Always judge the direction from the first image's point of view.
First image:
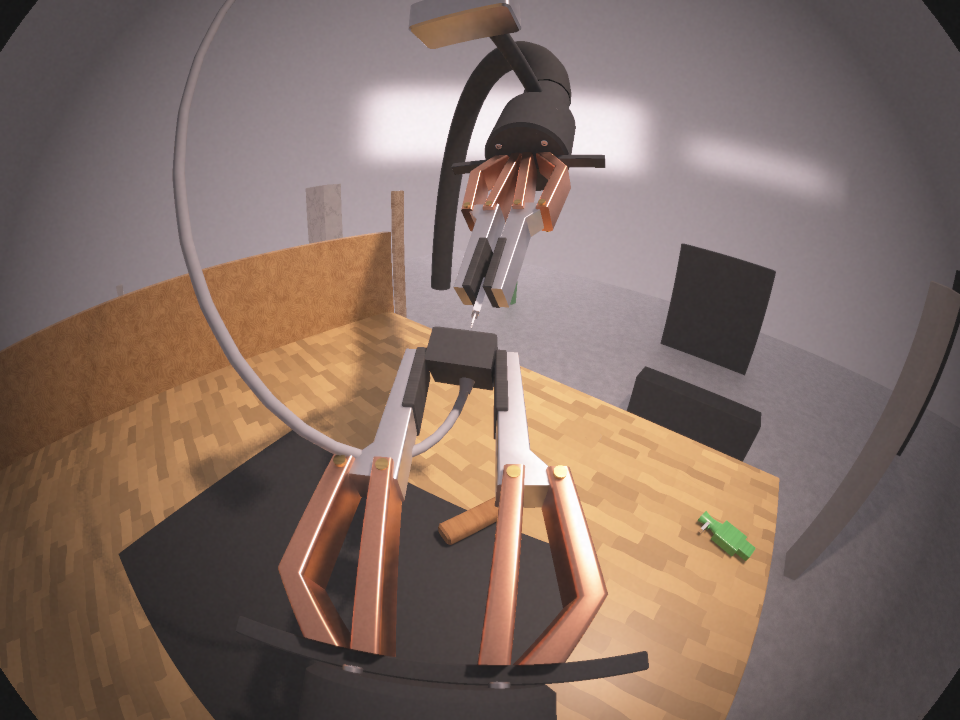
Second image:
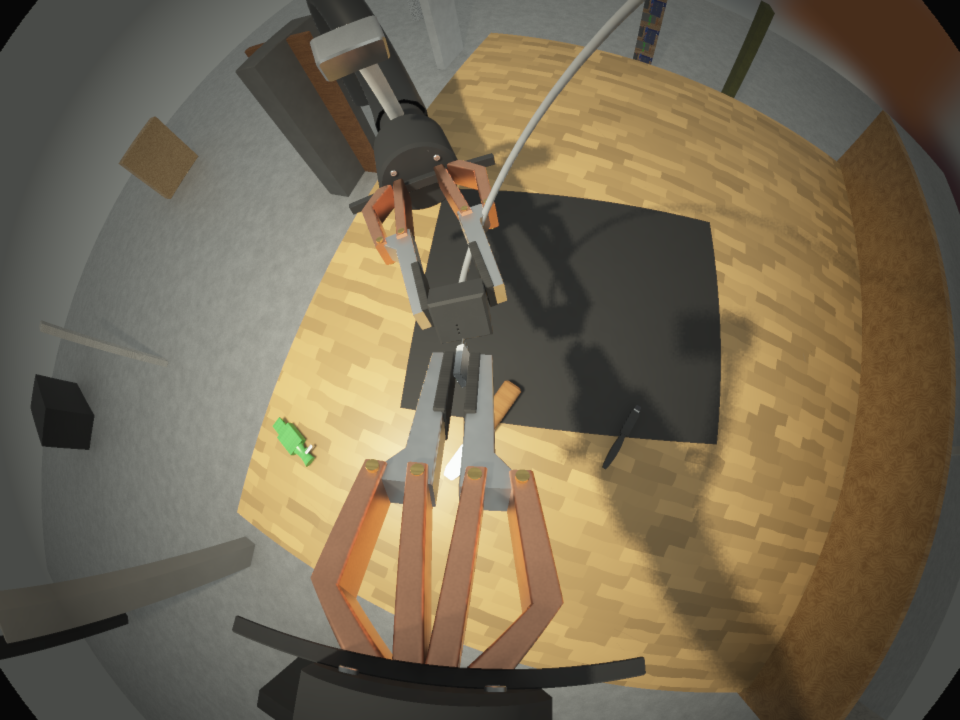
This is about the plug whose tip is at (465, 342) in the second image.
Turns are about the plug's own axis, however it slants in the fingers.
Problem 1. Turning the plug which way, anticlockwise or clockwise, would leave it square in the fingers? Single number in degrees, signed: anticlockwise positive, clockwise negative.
26
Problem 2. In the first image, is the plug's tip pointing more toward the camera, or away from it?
Toward
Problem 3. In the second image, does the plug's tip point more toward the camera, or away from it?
Away
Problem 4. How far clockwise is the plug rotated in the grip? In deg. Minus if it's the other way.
26
